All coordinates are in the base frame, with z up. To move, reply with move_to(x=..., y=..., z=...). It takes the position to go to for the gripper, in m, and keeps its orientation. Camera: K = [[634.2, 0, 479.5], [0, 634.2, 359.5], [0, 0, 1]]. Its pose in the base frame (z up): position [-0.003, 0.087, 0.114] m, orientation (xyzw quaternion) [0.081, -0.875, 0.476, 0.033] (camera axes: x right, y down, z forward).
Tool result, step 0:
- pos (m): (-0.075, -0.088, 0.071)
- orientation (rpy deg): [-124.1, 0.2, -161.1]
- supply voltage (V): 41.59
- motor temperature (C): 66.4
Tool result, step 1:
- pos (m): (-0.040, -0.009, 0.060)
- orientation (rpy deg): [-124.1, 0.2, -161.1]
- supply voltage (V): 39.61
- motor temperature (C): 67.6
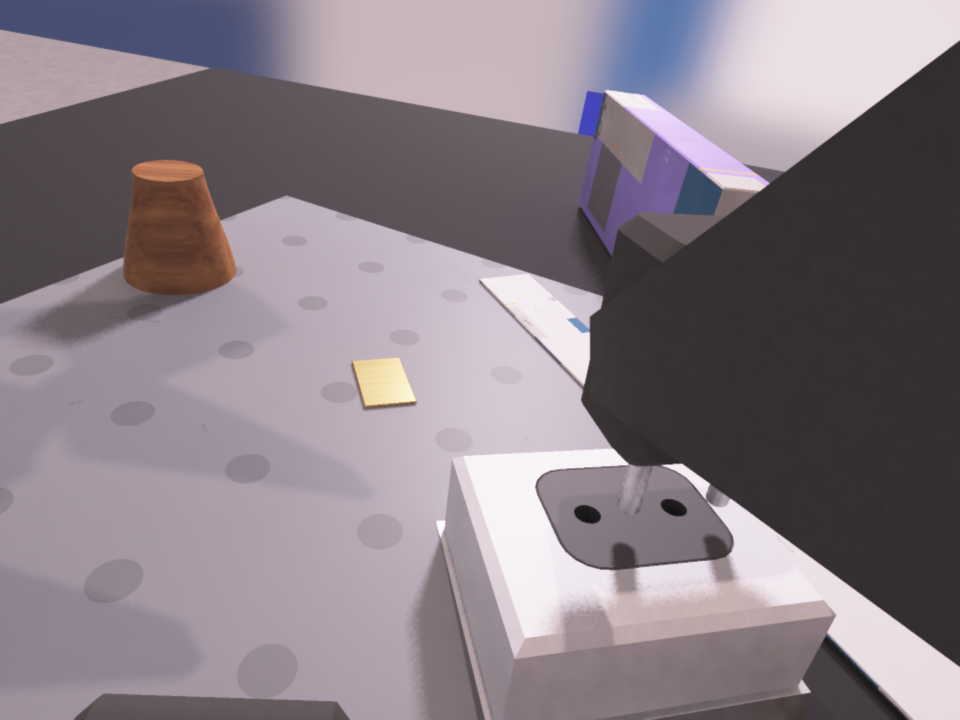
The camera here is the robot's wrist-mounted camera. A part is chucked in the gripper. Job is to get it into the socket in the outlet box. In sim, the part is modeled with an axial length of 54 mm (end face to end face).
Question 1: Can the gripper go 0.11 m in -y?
move_to(x=-0.040, y=-0.119, z=0.060)
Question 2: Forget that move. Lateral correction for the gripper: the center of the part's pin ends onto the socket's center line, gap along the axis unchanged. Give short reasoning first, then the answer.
Now at (-0.040, -0.009, 0.060)
Move by (0.007, -0.002, 0.000)
x: -0.040 + 0.007 = -0.033
y: -0.009 - 0.002 = -0.011
z: 0.060 + 0.000 = 0.060
Final answer: move_to(x=-0.033, y=-0.011, z=0.060)
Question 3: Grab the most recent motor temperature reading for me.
67.6 C
